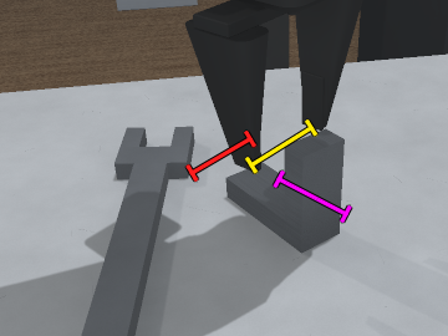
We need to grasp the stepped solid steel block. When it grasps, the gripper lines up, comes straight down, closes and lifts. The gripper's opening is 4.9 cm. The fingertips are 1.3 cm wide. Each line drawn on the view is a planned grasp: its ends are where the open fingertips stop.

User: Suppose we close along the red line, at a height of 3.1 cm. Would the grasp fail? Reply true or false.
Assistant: true
